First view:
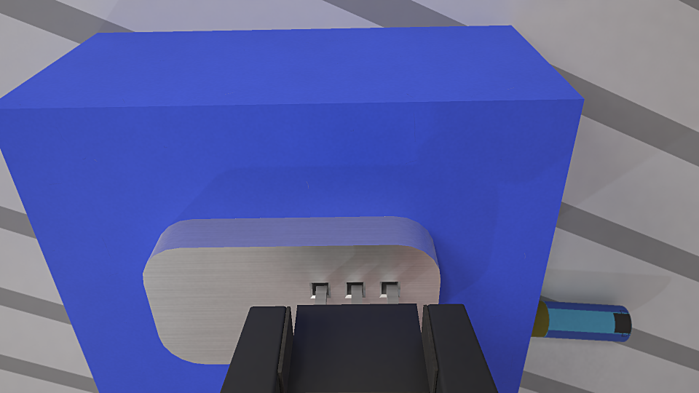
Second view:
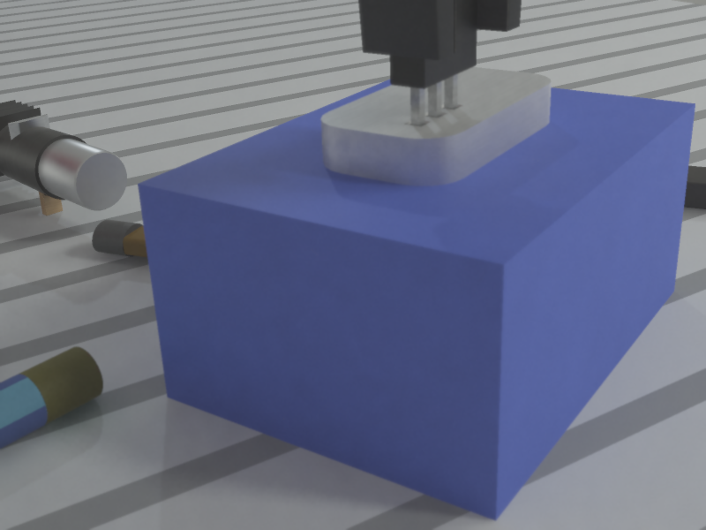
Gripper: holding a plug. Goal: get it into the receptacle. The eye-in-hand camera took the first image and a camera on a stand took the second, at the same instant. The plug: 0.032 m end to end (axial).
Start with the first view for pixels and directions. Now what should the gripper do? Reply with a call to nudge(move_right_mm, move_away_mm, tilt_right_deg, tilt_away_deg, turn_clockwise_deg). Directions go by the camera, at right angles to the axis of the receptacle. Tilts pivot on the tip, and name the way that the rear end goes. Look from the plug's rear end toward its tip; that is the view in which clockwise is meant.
nudge(-0.3, 0.3, 0, 0, 0)
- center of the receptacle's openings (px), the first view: x=355, y=290
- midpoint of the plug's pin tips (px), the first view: x=356, y=289
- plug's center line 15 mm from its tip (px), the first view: x=357, y=338
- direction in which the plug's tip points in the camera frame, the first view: [0.00, -0.53, 0.85]
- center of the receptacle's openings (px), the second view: x=434, y=114
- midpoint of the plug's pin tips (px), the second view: x=434, y=114
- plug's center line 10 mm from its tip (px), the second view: x=434, y=72
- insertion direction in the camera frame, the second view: [0.04, 0.91, 0.41]
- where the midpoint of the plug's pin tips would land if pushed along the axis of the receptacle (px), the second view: x=434, y=114
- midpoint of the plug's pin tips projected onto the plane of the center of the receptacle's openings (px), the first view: x=356, y=288
